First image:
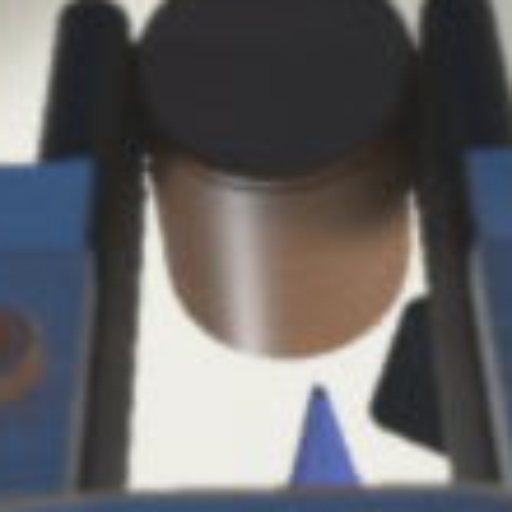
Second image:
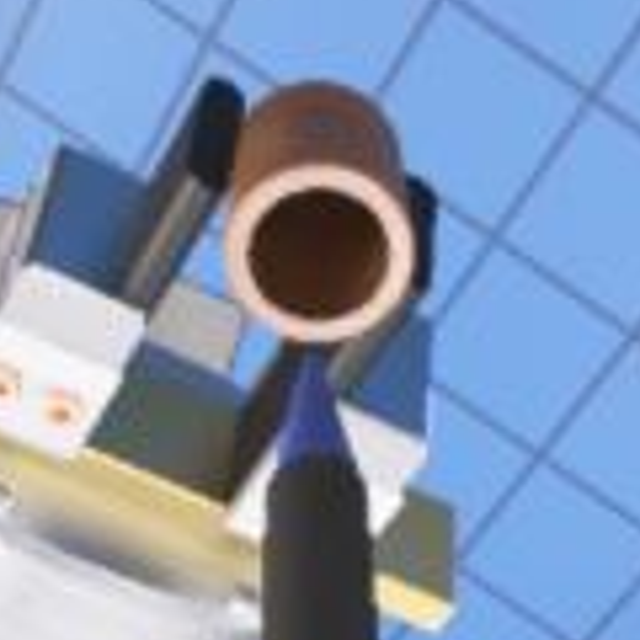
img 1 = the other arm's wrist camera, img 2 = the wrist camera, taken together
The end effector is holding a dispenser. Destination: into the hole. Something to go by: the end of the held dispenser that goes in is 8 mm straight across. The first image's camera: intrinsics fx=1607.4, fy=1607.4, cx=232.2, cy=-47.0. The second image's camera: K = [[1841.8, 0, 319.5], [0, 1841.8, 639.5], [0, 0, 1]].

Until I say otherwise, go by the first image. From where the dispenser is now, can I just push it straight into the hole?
Yes. It's lined up and straight, so push it straight in.
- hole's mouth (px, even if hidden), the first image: (287, 250)
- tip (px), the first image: (318, 390)
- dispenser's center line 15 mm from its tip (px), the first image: (322, 455)
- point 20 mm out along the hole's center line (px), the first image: (296, 362)
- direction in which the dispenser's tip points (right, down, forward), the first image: [-0.07, -0.66, -0.75]
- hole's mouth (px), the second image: (319, 256)
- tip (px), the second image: (312, 361)
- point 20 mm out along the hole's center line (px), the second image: (321, 340)
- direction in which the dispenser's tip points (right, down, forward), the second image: [-0.01, -0.58, 0.82]
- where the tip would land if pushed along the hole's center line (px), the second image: (309, 236)
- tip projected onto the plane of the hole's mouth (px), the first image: (309, 234)
